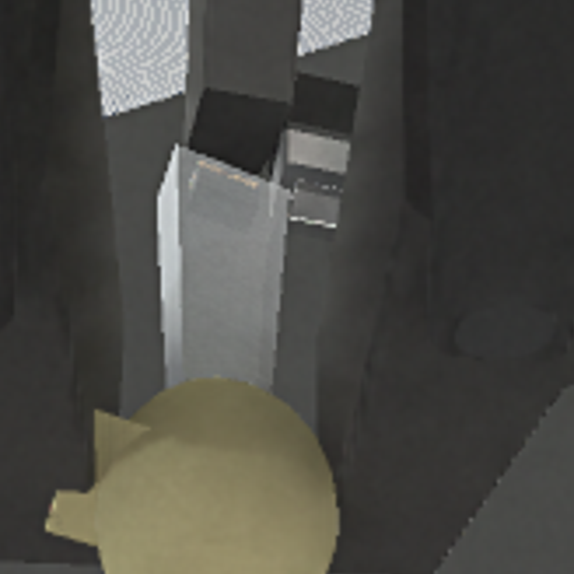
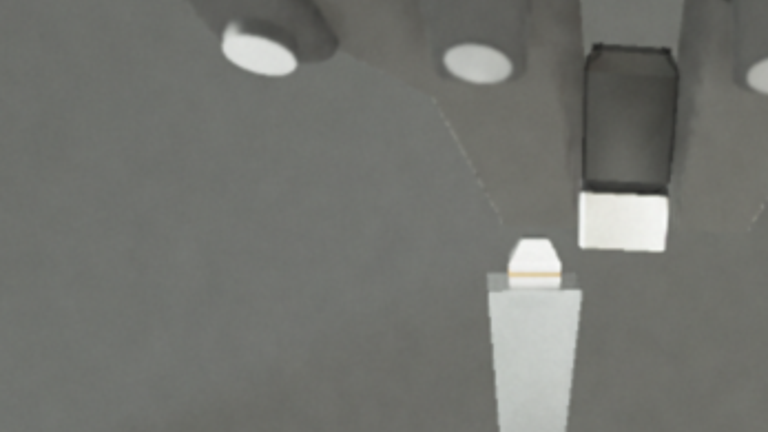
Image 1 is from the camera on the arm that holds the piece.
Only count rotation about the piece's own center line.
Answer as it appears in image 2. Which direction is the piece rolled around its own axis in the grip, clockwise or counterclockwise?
Counterclockwise
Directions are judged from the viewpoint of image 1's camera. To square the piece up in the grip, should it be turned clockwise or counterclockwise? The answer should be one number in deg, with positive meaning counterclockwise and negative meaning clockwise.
18.9
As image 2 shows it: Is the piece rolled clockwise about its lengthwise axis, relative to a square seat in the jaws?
No
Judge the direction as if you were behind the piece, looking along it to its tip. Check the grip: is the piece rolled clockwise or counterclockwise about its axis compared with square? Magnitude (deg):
Clockwise, 18.9°
